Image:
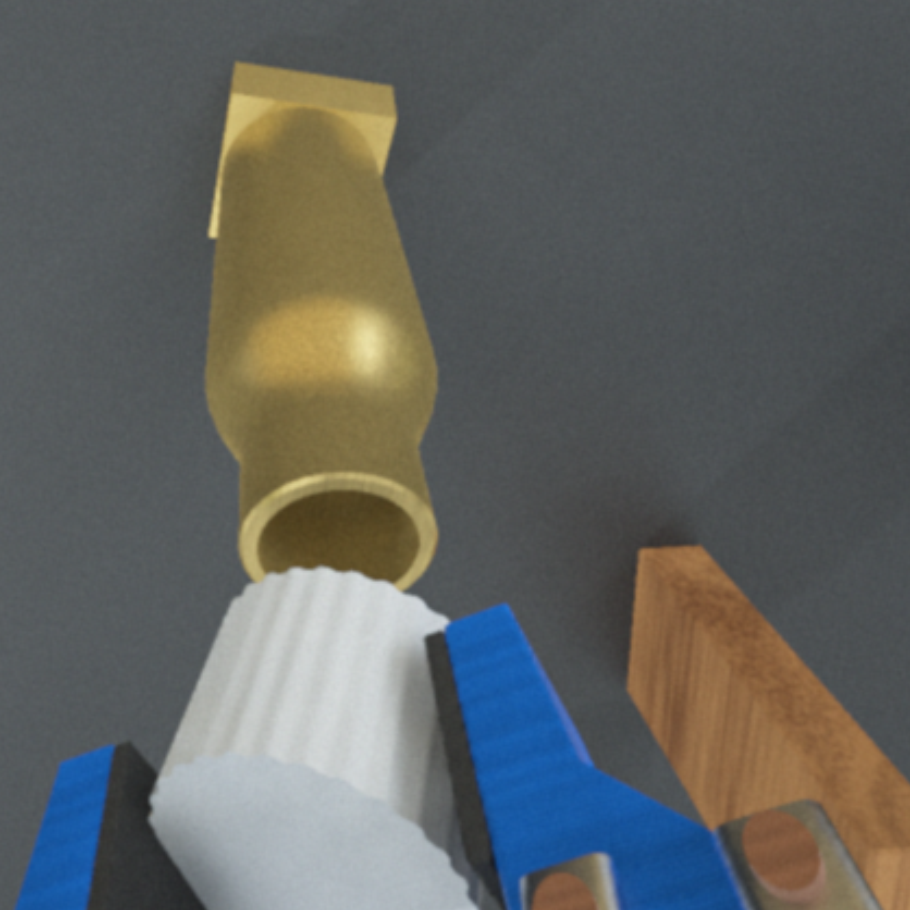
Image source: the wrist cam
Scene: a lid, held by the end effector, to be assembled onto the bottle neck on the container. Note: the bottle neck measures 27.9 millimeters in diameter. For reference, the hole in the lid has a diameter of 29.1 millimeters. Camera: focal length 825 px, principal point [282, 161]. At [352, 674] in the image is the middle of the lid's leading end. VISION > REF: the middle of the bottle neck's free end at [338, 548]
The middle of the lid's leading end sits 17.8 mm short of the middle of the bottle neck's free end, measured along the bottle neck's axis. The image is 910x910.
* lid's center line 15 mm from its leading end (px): [321, 806]
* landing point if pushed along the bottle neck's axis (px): [338, 546]
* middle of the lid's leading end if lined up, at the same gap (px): [351, 676]

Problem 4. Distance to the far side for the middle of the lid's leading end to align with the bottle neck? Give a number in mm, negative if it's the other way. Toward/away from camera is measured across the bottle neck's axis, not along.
0.4

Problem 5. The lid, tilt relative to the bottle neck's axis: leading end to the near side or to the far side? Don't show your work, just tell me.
far side

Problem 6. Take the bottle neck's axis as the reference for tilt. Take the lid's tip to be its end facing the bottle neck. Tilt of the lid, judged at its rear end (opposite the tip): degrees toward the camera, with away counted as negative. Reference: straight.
6.0°

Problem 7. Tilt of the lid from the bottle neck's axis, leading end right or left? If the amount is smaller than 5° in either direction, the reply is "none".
right

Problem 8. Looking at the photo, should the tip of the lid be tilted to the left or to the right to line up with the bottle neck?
To the left.
